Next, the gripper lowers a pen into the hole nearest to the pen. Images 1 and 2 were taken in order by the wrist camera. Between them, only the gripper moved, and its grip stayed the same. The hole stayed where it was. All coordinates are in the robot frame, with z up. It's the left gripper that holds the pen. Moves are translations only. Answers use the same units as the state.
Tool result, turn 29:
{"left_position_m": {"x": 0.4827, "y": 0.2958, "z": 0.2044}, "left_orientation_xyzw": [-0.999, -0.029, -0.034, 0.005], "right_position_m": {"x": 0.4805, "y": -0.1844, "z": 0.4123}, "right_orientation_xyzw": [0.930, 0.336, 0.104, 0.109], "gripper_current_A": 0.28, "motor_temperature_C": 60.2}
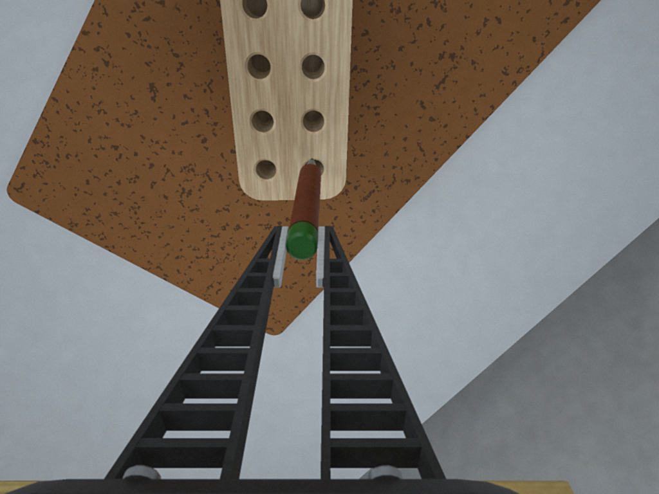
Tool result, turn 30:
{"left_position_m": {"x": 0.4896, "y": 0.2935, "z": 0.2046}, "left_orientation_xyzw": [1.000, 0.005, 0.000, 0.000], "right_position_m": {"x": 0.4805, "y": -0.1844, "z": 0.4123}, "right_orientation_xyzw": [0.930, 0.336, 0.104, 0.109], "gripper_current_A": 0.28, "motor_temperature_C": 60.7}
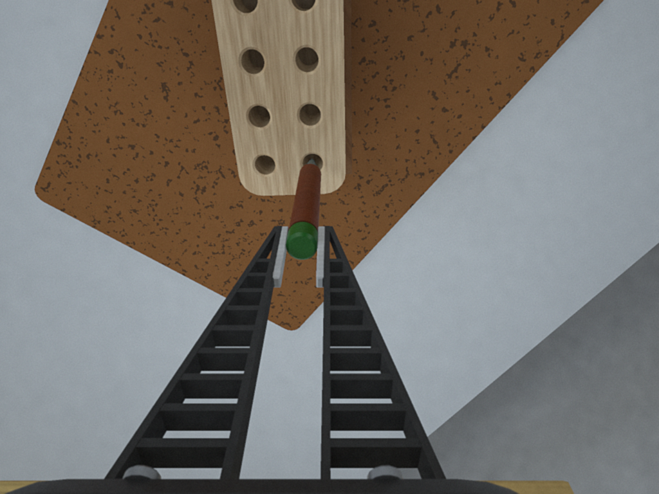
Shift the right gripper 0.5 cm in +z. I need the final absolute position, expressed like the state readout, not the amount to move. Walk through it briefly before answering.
Now at {"x": 0.4805, "y": -0.1844, "z": 0.4123}
Move by {"x": 0.0000, "y": 0.0000, "z": 0.0050}
x: 0.4805 + 0.0000 = 0.4805
y: -0.1844 + 0.0000 = -0.1844
z: 0.4123 + 0.0050 = 0.4173
So: {"x": 0.4805, "y": -0.1844, "z": 0.4173}

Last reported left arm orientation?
[1.000, 0.005, 0.000, 0.000]
